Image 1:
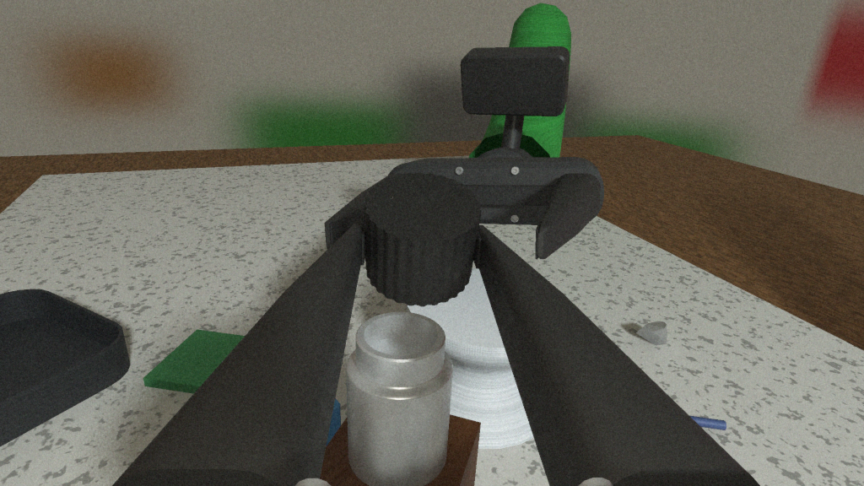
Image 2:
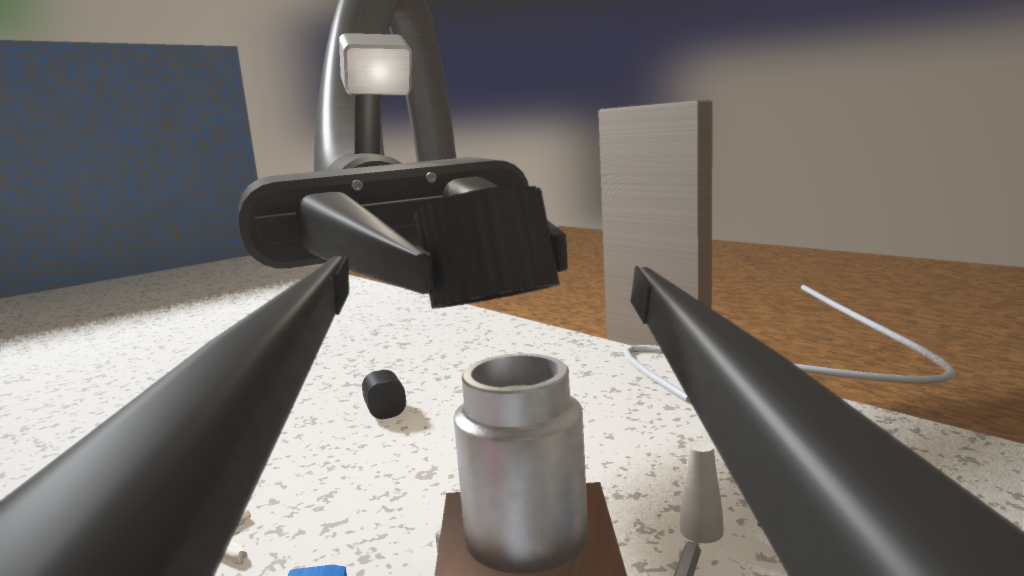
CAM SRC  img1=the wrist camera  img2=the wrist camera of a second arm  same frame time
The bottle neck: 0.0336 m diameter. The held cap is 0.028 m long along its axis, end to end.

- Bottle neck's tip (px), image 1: [400, 333]
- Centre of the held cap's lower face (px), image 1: [418, 267]
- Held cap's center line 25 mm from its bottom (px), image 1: [422, 212]
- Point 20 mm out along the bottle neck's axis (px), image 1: [402, 286]
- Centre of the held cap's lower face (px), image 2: [495, 296]
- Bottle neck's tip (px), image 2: [514, 370]
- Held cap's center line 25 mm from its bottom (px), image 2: [480, 213]
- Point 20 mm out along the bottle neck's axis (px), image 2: [510, 308]
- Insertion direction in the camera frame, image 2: [0.07, 0.97, 0.23]
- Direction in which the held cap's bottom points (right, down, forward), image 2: [0.19, 0.98, -0.05]
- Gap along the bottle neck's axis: 26 mm
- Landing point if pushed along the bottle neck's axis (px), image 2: [502, 378]
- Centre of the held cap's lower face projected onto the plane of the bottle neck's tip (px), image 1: [416, 328]
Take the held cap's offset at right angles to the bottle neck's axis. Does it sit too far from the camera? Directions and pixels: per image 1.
Yes.
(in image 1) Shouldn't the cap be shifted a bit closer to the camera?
Yes
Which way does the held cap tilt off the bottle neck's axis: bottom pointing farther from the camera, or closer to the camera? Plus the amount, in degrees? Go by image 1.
Farther, 18°
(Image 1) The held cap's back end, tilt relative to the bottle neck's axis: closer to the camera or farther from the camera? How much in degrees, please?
Closer, 18°
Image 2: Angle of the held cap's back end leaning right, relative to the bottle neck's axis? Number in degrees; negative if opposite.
-7
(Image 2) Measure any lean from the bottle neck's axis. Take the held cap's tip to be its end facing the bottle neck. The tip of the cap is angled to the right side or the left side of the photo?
It is angled to the right side.
